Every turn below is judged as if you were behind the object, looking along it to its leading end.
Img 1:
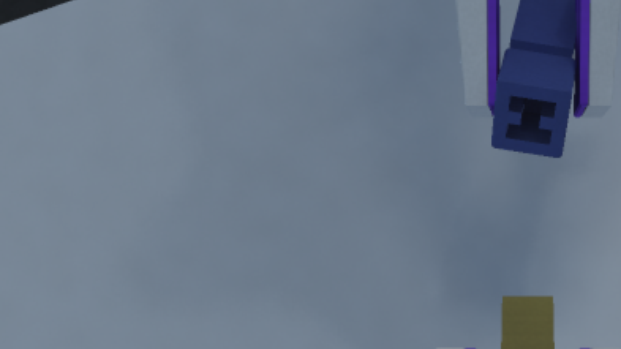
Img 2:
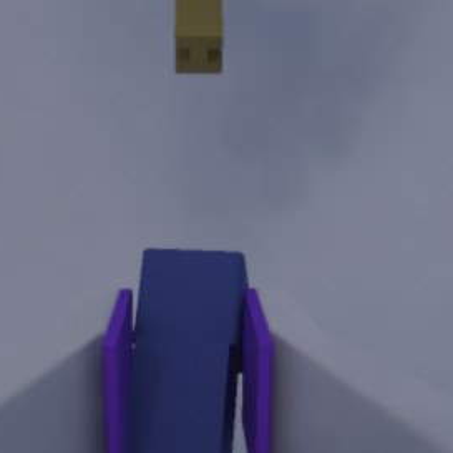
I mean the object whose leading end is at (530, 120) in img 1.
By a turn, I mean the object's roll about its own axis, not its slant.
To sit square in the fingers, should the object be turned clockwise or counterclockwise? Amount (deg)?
7° clockwise
